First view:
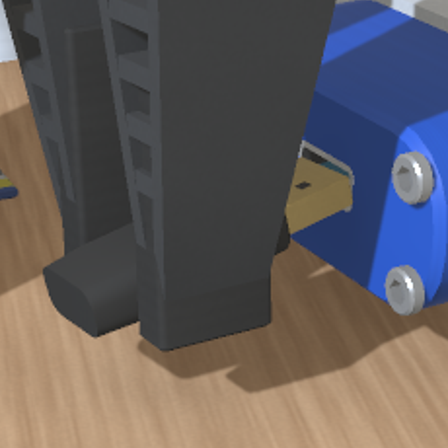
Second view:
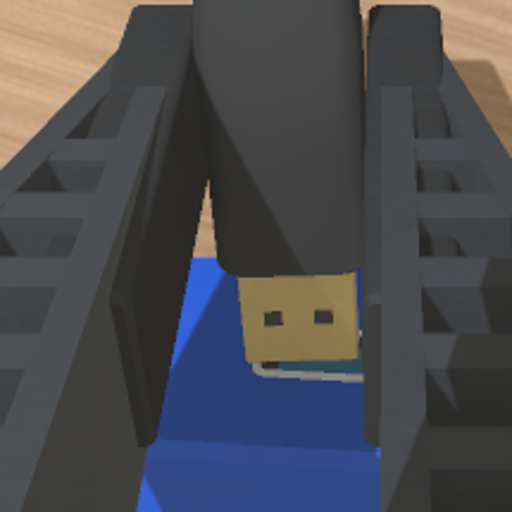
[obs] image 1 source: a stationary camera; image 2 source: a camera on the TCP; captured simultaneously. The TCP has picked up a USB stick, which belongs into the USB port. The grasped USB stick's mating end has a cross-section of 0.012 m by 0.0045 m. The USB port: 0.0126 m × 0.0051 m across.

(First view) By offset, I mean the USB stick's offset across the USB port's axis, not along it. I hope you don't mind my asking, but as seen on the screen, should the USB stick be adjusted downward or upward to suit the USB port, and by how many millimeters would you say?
Upward, 0.7 mm
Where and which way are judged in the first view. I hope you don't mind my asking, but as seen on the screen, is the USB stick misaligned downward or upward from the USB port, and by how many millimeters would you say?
Downward, 0.7 mm
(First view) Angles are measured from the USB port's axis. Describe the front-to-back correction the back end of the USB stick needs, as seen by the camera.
Leaning toward the camera
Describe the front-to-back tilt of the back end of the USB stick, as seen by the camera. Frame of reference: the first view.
Leaning away from the camera
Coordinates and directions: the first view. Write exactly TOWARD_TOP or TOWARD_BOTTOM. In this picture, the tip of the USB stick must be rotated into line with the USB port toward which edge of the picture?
TOWARD_BOTTOM
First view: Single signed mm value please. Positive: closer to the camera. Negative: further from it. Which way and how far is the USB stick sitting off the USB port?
1.7
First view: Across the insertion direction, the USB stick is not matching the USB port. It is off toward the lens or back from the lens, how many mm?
Toward the lens, 1.7 mm.
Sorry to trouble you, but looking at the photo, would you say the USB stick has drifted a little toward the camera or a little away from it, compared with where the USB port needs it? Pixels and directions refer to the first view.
toward
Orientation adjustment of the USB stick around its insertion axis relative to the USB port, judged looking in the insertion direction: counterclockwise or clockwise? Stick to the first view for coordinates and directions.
clockwise
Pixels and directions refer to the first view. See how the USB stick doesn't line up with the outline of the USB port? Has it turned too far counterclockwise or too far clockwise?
counterclockwise
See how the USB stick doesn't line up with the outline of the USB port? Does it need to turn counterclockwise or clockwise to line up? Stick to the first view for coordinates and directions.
clockwise
